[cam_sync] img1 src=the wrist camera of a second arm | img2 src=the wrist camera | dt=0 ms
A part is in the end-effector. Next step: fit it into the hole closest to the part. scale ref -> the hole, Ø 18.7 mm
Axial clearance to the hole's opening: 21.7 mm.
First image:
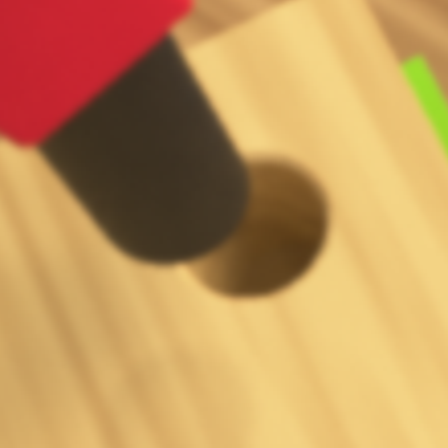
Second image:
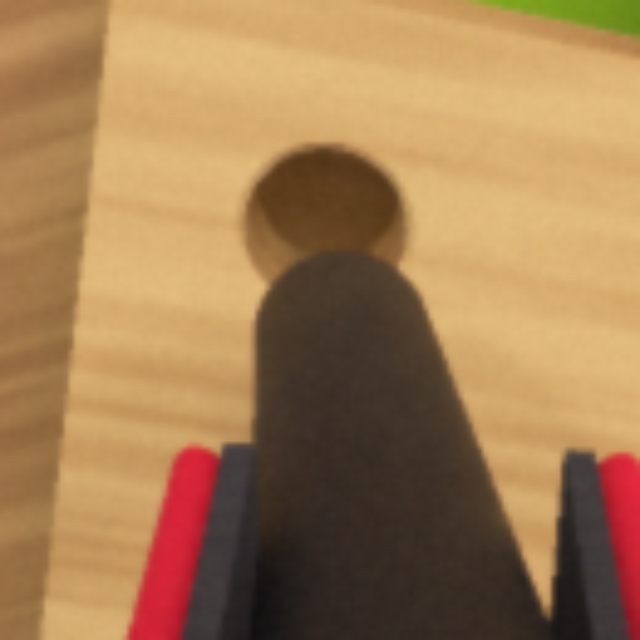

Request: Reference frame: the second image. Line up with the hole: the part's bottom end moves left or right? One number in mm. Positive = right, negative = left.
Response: -1.9
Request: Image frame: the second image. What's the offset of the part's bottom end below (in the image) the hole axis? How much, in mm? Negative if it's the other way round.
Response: 5.7
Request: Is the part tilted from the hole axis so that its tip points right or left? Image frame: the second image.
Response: left
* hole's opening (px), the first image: [250, 226]
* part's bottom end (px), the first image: [171, 192]
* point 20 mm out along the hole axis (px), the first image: [206, 157]
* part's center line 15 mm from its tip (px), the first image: [136, 140]
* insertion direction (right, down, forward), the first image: [0.07, 0.36, 0.93]
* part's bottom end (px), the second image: [342, 337]
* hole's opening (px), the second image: [325, 233]
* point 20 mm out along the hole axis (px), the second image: [321, 278]
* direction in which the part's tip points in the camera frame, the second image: [-0.12, -0.39, 0.91]
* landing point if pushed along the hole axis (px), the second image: [343, 281]
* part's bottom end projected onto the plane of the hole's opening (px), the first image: [221, 265]
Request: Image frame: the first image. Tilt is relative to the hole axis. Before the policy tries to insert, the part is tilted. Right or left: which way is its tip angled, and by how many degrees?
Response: Left, 2 degrees
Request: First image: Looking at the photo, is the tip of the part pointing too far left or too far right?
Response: It's pointing too far left.
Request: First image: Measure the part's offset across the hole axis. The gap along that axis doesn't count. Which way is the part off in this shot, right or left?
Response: It's off to the left.
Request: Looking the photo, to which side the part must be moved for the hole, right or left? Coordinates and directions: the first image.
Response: Right
